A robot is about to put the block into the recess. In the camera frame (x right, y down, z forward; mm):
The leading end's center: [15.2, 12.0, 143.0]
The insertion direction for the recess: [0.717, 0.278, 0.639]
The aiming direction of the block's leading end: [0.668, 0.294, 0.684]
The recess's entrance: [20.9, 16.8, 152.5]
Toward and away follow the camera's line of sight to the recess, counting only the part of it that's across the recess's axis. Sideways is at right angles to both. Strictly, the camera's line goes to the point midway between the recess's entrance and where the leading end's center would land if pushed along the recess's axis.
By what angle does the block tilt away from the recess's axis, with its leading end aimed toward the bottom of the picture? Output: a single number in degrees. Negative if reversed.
2
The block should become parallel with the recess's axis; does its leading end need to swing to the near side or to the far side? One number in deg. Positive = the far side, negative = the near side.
-4
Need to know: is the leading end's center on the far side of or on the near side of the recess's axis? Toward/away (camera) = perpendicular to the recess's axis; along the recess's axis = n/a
near side
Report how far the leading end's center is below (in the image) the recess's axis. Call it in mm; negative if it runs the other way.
-2.2
